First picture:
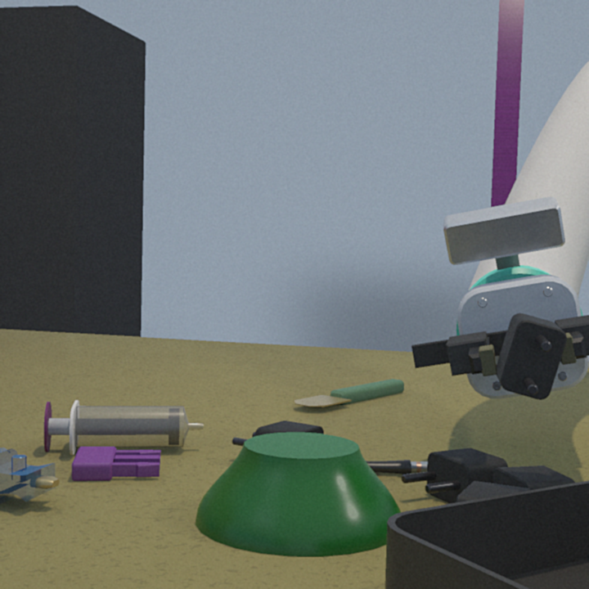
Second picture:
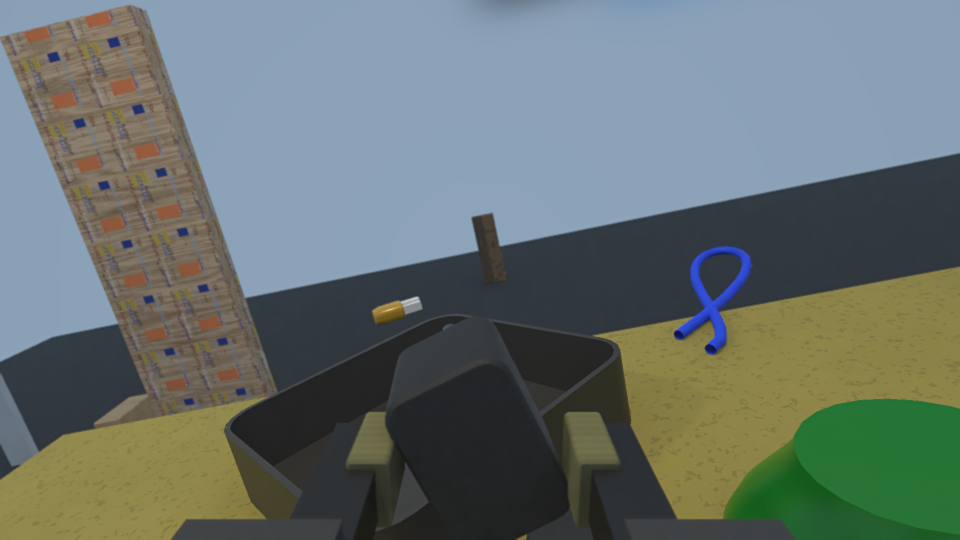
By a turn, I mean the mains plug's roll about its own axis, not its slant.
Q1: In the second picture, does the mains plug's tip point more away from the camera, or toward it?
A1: away

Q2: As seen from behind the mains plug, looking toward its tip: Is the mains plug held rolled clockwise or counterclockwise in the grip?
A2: counterclockwise
